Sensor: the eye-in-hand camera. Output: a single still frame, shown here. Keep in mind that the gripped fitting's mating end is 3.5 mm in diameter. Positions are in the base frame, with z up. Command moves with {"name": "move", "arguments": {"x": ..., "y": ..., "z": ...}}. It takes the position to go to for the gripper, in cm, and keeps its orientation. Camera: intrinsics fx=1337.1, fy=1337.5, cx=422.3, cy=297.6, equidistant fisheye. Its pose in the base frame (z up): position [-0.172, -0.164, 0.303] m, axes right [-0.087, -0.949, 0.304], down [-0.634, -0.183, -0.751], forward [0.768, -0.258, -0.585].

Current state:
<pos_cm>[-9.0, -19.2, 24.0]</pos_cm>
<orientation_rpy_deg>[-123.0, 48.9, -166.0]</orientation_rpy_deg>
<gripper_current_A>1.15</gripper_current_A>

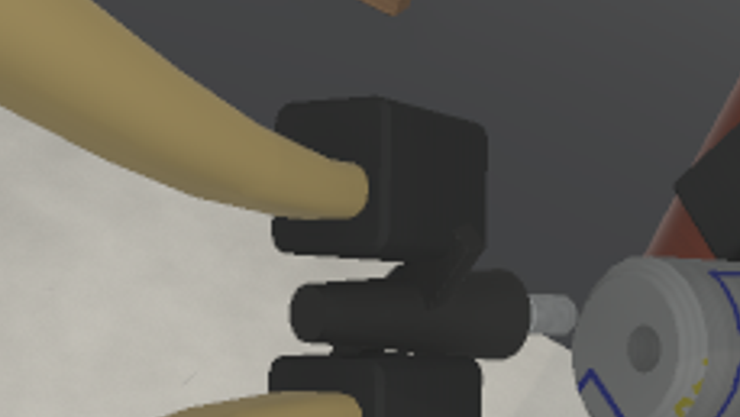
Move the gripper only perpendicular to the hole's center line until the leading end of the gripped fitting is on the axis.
{"name": "move", "arguments": {"x": -9.8, "y": -19.6, "z": 24.4}}
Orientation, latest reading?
[-123.0, 48.9, -166.0]
